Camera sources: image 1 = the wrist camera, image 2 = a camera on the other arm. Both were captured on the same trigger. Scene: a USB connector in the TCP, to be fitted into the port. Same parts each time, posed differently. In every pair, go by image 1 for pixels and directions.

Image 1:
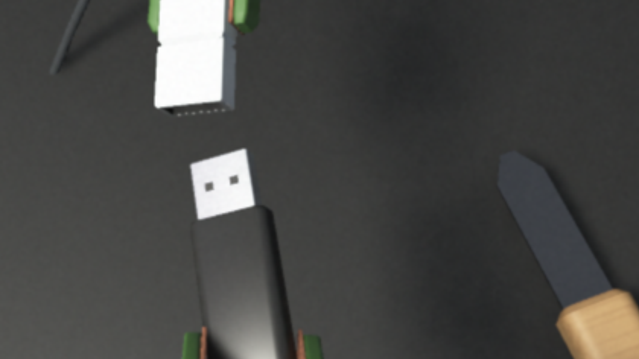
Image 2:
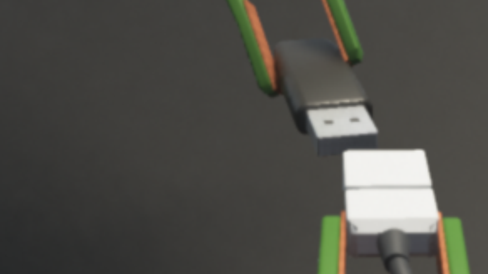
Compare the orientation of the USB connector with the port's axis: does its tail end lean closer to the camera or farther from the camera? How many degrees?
closer, 5 degrees
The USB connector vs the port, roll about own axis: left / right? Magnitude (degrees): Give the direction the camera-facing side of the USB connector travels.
left, 1 degree
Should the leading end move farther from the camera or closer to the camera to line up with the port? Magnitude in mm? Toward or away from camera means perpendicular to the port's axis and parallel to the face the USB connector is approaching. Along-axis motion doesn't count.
farther, 2.1 mm
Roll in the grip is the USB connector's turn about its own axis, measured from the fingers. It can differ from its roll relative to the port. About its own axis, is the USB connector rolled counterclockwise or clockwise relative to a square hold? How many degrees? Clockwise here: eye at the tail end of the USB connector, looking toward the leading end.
counterclockwise, 23 degrees
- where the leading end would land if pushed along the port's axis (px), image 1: (223, 106)
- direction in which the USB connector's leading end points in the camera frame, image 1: [-0.13, -0.92, 0.37]
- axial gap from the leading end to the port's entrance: 10.9 mm

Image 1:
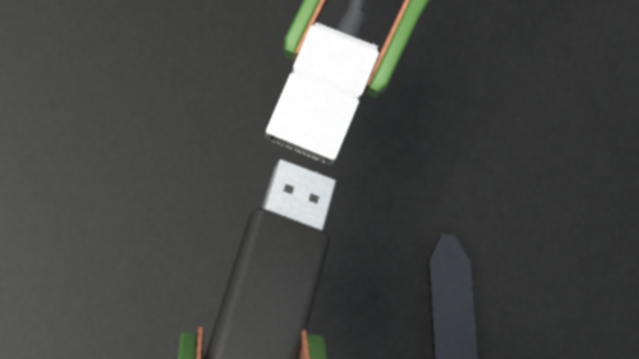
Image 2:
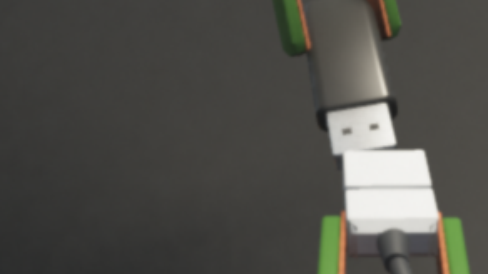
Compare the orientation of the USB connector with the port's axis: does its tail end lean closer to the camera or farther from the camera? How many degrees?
closer, 17 degrees
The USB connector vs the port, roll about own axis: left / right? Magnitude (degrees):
right, 8 degrees
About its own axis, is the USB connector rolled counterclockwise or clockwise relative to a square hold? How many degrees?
clockwise, 13 degrees
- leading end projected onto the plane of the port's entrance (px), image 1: (313, 154)
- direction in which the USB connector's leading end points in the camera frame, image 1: [0.30, -0.83, 0.46]
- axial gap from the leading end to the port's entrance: 4.2 mm

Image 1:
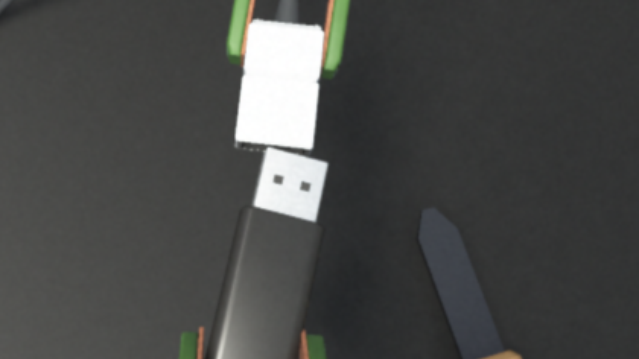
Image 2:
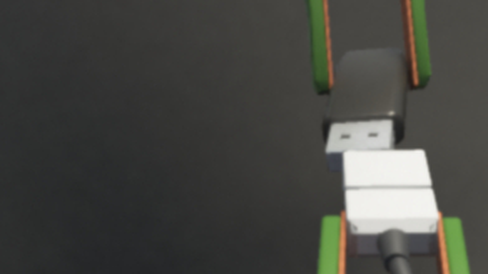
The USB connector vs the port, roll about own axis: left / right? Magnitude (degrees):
right, 7 degrees
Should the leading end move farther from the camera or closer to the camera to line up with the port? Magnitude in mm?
farther, 0.7 mm
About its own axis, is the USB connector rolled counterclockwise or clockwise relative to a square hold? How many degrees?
clockwise, 7 degrees
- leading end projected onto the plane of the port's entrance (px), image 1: (296, 150)
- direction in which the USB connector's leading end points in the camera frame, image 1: [0.24, -0.94, 0.25]
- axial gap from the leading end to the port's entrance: 1.4 mm
